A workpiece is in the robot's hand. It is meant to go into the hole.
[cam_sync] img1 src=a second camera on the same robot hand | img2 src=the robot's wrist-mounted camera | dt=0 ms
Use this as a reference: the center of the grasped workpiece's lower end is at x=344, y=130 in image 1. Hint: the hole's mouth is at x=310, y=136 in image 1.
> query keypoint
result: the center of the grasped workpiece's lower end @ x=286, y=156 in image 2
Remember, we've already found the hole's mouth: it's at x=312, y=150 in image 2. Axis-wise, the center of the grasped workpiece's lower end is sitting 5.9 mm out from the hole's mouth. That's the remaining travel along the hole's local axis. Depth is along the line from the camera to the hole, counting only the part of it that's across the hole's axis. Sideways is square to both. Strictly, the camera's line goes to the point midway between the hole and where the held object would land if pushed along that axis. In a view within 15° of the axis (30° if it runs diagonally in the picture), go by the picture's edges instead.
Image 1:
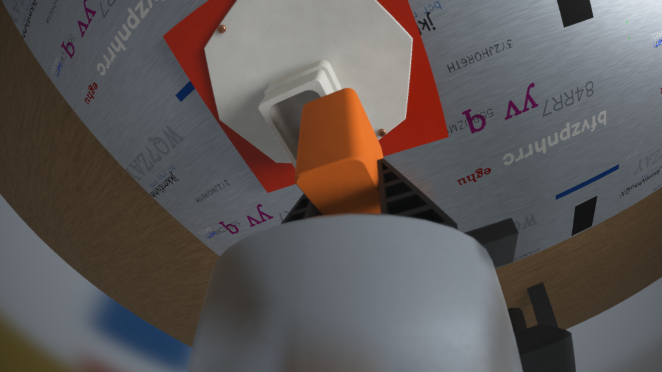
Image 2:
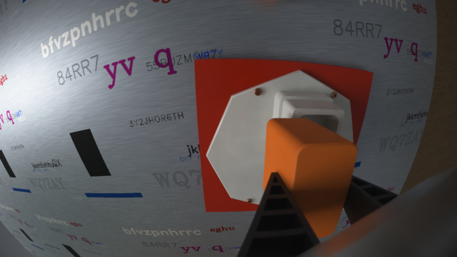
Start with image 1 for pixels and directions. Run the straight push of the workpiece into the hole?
Not yet. Tilt the workpiece's back end 7° left and 9° toward the camera, pivoting on its leading end. Move the workpiece 16.0 mm left and 10.3 mm away from the camera. Then slide it straight in.
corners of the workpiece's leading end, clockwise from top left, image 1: x=301, y=106, x=351, y=86, x=381, y=151, x=339, y=165
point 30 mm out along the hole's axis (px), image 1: x=300, y=170
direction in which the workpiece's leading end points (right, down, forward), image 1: [-0.01, -0.77, 0.63]
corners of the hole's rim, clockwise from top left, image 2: x=297, y=114, x=340, y=115, x=322, y=177, x=285, y=181
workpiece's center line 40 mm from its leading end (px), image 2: x=316, y=195
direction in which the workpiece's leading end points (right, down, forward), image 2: [-0.02, -0.26, 0.97]
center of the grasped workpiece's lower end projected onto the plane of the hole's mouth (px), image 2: x=283, y=150
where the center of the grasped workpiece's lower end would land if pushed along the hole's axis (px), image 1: x=345, y=124

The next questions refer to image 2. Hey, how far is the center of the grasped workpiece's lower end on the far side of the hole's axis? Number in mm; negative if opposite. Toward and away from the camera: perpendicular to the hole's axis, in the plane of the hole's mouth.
-12.0

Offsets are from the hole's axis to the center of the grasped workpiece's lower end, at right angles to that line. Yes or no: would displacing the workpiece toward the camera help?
No

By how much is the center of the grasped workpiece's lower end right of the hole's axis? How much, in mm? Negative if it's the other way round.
-14.8
